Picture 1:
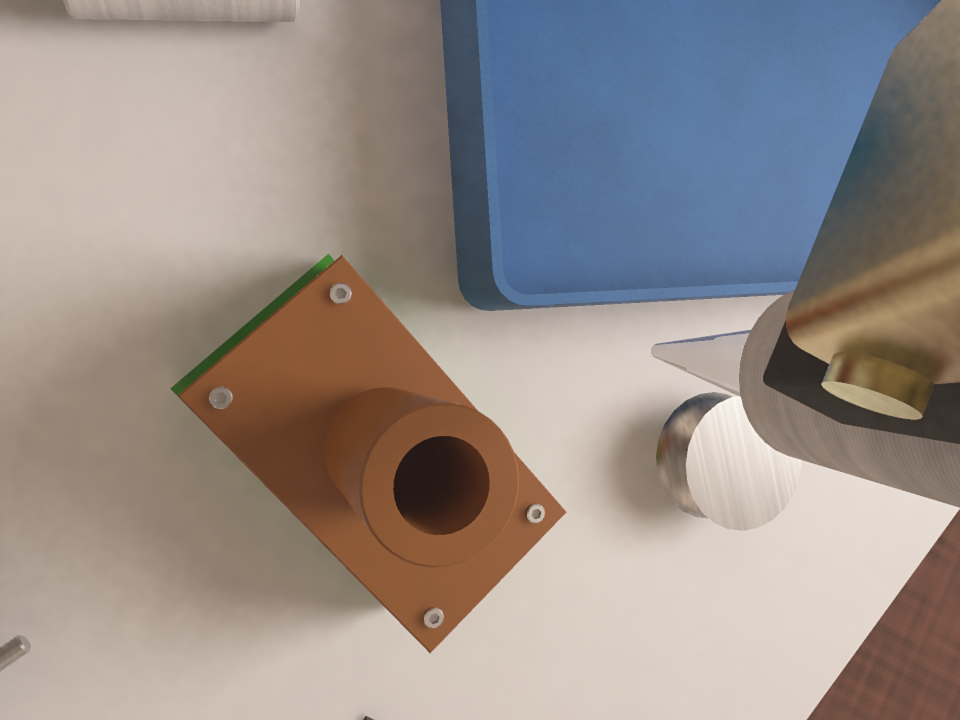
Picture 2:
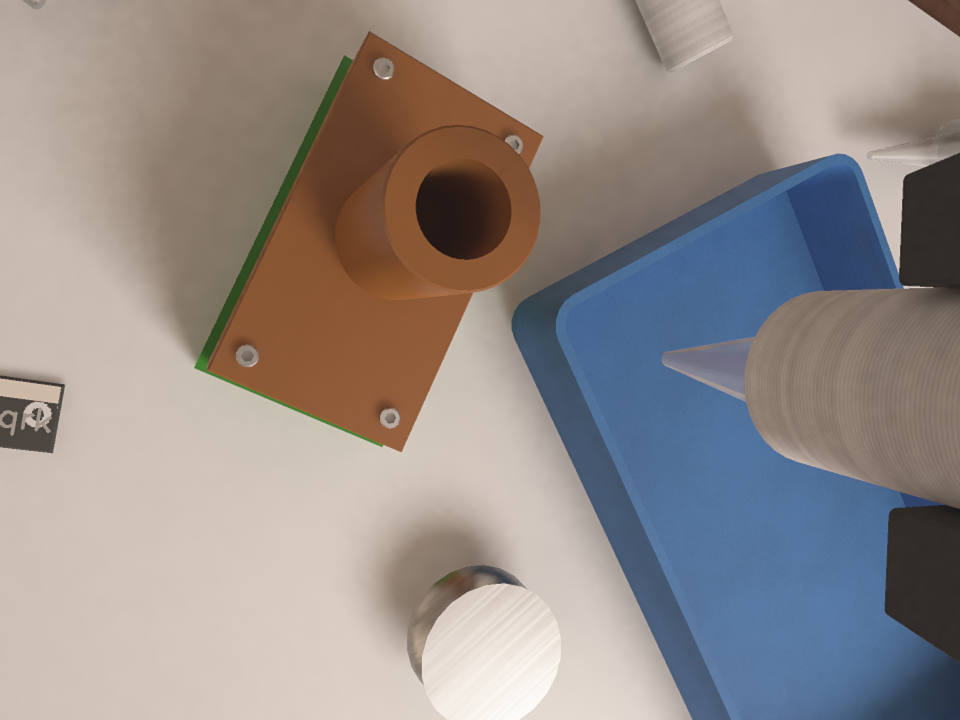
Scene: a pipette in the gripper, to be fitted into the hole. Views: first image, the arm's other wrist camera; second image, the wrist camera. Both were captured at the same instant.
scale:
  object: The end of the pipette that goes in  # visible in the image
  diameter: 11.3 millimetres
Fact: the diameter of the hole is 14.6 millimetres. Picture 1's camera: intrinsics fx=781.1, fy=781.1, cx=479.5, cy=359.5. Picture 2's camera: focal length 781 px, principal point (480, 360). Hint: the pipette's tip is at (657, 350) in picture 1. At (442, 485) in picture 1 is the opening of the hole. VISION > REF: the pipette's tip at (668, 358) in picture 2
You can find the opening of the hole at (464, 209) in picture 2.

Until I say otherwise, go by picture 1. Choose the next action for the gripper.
Tilt the pipette's rear end 4° up in the image, pivoting on its leading end. Move the pipette 26.4 mm down in the image and 26.7 mm closer to the camera. Then guide it straight in.
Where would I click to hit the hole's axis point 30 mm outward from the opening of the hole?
(512, 532)
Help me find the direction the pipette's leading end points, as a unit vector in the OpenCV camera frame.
[-0.29, -0.08, 0.95]
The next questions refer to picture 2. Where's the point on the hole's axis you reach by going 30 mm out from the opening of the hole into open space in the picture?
(548, 172)
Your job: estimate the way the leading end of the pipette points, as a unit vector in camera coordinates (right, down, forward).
[-0.26, -0.06, 0.96]
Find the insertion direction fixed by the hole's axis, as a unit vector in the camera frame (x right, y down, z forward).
[-0.32, -0.05, 0.95]
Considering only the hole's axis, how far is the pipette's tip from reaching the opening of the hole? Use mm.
5.7 mm
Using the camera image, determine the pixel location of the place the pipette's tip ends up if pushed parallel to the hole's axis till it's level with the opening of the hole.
(648, 357)
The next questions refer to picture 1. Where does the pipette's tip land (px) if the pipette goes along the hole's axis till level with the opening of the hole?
(638, 350)
